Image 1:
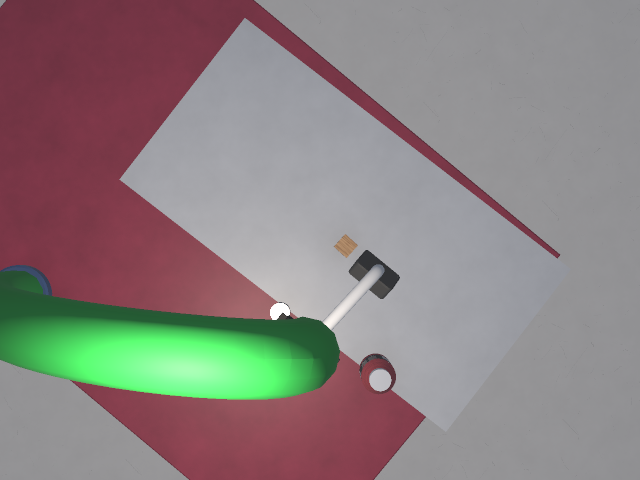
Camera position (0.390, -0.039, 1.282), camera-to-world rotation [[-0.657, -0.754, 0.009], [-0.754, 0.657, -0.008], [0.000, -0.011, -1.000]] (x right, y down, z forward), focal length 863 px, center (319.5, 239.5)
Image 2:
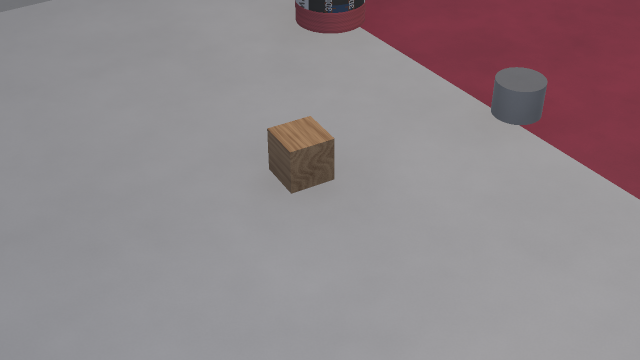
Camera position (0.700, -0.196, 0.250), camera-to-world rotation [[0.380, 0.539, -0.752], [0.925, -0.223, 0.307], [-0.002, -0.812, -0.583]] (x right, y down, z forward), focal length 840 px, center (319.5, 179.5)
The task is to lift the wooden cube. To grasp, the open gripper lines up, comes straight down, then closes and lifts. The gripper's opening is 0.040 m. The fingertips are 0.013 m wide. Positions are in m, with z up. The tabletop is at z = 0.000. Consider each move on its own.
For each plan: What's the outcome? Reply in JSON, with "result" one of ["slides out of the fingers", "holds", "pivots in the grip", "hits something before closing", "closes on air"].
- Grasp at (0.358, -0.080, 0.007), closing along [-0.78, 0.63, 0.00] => {"result": "slides out of the fingers"}
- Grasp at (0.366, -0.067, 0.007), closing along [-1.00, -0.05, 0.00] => {"result": "holds"}
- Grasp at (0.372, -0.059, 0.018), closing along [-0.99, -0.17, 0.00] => {"result": "holds"}
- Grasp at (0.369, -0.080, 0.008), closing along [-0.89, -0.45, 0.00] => {"result": "holds"}
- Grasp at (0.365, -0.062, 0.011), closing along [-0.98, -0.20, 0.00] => {"result": "holds"}
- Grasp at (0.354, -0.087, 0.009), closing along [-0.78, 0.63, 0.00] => {"result": "slides out of the fingers"}
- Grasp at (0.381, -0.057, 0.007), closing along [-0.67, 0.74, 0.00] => {"result": "slides out of the fingers"}
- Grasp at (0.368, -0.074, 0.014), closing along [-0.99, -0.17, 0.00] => {"result": "holds"}
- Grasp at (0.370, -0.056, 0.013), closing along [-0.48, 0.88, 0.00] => {"result": "hits something before closing"}
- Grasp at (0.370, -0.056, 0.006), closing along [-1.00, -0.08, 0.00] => {"result": "holds"}
